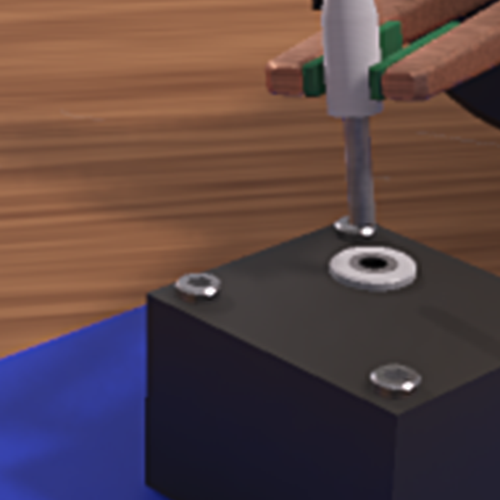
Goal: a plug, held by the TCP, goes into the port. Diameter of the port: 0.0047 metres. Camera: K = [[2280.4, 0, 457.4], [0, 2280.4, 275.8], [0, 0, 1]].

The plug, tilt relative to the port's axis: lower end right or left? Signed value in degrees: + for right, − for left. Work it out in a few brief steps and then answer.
Lower end at (362, 225)
30 mm back along its center line: (350, 31)
If it were straight, that would be at (372, 38)
The difference has a component of 22.7 px left
At about 6.79 px/mm, that's 22.7 / 6.79 = 3.3 mm
Its tail end leans asin(3.3 / 30) = 6° that way, so its lower end points right
Answer: +6
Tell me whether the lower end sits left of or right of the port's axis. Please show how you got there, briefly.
Lower end at (362, 225), port at (373, 263)
Gap along the axis ≈ 6.4 mm
Pushed straight in, it lands at (360, 264)
Its miss has a component of 12.7 px left
Scale that way ≈ 6.52 px/mm
Offset = 12.7 / 6.52 = 1.9 mm
Answer: left
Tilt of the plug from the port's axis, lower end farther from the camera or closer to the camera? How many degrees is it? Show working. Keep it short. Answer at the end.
If it were straight, the plug would be seen about 66° from end-on
It's seen about 74° from end-on
Its tail end leans 74 - 66 = 8° farther from the camera, so its lower end points closer to the camera
Answer: closer, 8 degrees
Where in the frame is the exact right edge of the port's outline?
(388, 264)
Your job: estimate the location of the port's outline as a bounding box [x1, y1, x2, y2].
[358, 257, 388, 269]
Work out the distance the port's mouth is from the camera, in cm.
35.1 cm
